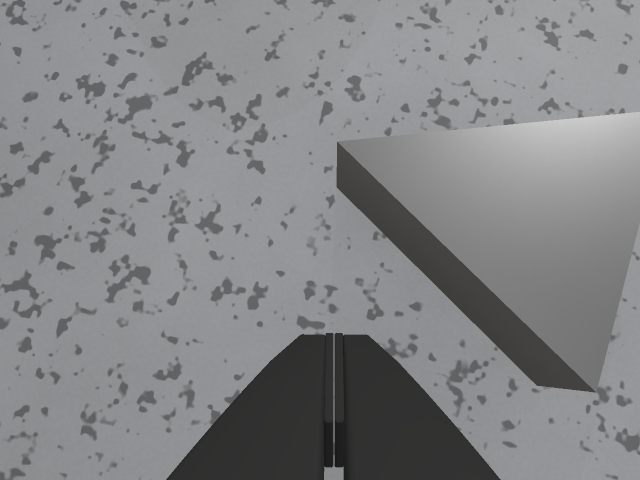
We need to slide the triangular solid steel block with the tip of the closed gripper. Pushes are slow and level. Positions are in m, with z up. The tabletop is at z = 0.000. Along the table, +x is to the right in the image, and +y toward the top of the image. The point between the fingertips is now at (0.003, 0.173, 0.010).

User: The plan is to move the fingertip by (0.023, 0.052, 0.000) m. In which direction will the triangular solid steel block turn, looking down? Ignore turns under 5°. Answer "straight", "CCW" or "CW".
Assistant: CW

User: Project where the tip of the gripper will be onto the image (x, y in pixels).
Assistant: (430, 125)

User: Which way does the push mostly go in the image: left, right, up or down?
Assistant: up

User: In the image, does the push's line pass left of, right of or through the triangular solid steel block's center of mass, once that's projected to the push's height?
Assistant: Left of it

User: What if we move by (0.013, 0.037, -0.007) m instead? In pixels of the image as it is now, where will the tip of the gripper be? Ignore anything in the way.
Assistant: (385, 198)

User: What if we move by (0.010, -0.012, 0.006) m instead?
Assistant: (387, 418)

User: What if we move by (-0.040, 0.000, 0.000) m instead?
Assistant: (147, 355)

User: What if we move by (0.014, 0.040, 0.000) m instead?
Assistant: (395, 176)
